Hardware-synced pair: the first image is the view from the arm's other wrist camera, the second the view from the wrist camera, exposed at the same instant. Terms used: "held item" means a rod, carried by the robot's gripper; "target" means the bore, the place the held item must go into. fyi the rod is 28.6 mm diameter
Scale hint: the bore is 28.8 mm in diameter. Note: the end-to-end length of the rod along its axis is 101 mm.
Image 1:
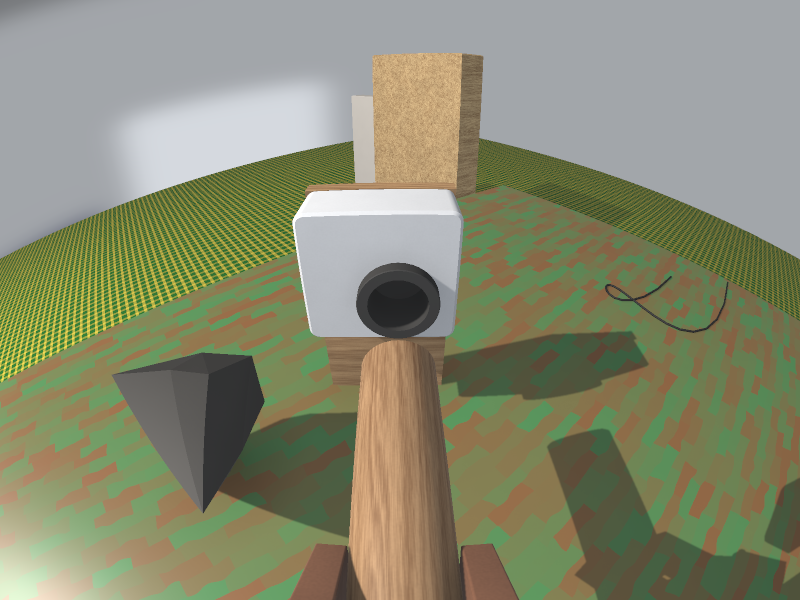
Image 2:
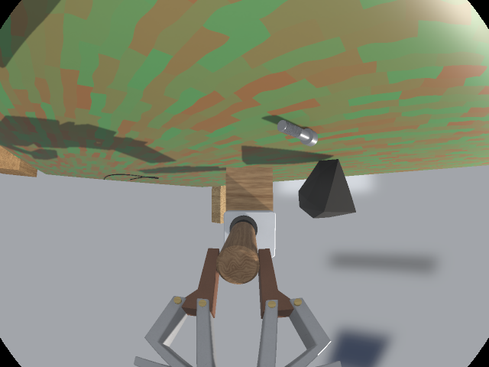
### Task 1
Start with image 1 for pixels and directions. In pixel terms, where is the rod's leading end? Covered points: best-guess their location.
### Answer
[398, 365]
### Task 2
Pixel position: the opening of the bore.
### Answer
[398, 306]
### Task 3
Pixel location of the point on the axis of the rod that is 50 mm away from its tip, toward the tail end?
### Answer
[400, 475]
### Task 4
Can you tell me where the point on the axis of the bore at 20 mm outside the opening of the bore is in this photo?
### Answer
[398, 334]
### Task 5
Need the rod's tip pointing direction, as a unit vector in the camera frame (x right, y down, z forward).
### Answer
[-0.03, -0.54, 0.84]
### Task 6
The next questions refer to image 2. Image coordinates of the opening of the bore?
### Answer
[243, 229]
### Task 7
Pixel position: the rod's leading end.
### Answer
[242, 233]
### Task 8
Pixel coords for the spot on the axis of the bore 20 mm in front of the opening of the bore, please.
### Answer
[243, 232]
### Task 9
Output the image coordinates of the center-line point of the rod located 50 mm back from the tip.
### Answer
[241, 245]
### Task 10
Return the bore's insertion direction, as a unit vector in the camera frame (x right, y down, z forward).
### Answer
[0.01, 0.09, 1.00]
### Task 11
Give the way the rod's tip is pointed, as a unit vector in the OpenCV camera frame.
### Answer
[0.03, 0.05, 1.00]
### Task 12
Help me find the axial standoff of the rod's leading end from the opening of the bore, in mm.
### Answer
36.6 mm
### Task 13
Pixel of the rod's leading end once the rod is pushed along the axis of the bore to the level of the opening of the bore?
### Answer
[243, 228]
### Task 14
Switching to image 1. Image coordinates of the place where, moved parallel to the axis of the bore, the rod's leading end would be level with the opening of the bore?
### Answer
[398, 310]
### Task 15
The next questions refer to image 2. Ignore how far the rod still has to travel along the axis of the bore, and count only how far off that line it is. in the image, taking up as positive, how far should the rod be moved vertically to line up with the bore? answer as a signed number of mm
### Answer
-2.0 mm
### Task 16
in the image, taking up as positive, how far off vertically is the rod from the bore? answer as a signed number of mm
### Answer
+2.0 mm
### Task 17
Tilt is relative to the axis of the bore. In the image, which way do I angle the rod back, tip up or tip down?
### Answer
Tip down
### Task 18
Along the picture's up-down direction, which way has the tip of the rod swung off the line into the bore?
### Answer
Upward
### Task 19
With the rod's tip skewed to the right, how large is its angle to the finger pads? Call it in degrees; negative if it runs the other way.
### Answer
2
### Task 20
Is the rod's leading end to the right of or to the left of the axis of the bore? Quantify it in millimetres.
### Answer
Left, 0.1 mm
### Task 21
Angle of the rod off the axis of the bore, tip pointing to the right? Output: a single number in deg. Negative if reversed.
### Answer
1
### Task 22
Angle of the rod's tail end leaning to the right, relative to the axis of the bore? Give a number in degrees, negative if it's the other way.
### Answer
-1
